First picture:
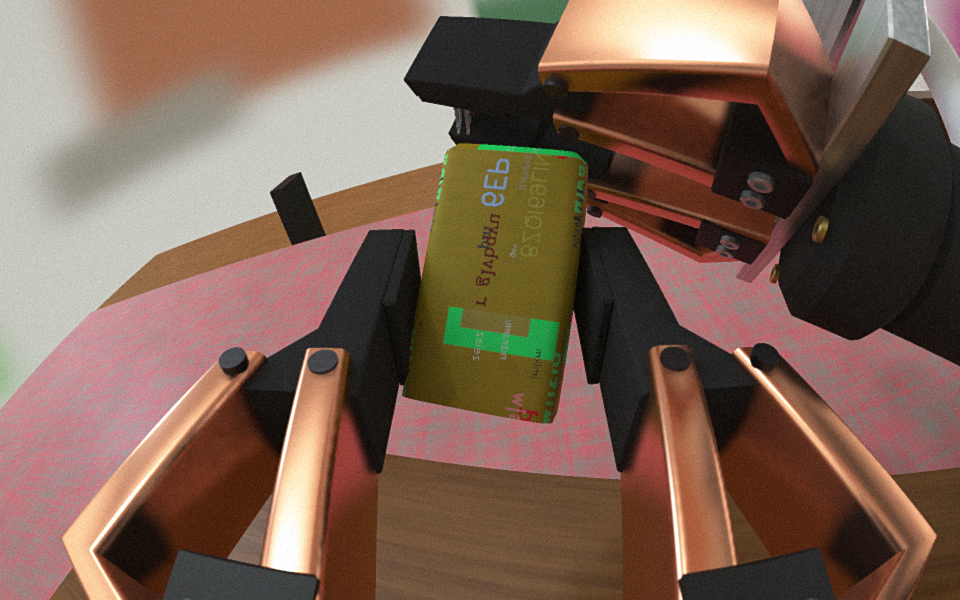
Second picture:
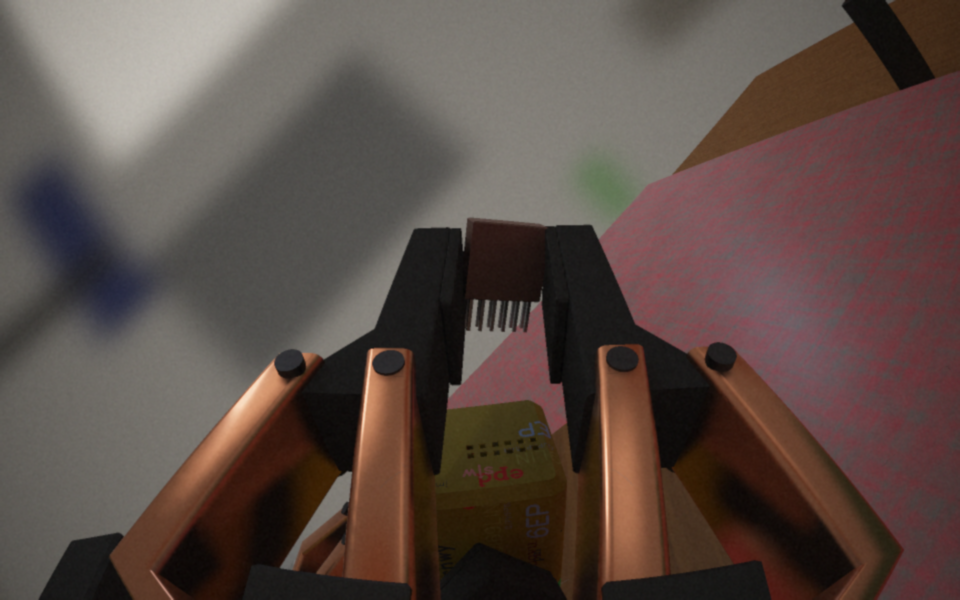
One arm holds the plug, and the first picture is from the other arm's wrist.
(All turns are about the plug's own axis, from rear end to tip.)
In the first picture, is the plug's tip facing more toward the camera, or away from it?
toward
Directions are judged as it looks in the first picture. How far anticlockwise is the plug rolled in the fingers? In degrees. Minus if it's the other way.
-16
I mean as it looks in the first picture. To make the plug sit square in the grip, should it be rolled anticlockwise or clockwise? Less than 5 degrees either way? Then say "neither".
anticlockwise
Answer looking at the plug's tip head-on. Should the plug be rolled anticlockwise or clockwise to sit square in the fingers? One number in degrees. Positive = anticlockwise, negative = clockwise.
16
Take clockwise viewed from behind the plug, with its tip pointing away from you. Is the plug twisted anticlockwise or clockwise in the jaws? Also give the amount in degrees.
16 degrees anticlockwise
